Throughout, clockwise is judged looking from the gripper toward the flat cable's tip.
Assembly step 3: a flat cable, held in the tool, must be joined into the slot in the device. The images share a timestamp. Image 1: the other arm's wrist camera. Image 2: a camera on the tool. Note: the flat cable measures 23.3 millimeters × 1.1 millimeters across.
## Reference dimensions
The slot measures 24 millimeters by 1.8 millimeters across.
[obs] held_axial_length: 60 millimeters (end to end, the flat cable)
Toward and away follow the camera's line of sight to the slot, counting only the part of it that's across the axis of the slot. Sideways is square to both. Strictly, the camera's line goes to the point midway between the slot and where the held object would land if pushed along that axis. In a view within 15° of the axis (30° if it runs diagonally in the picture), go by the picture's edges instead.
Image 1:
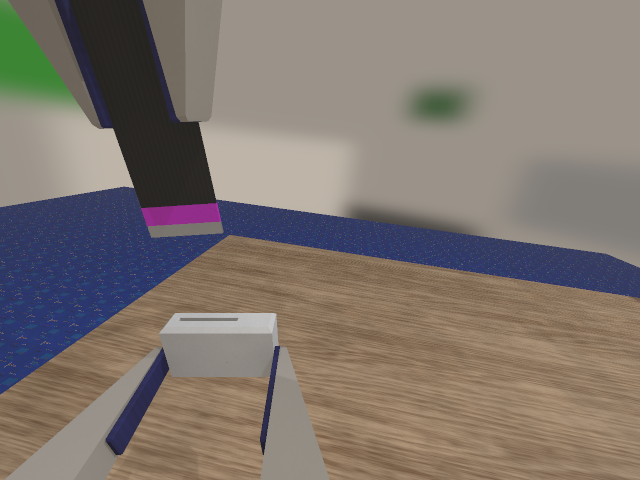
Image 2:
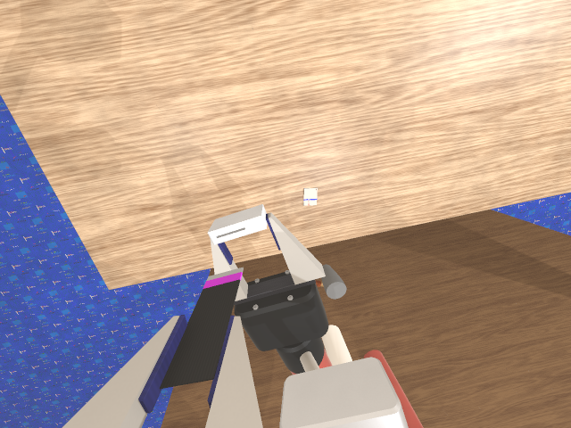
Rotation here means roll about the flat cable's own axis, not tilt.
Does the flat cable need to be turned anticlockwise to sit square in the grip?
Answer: No
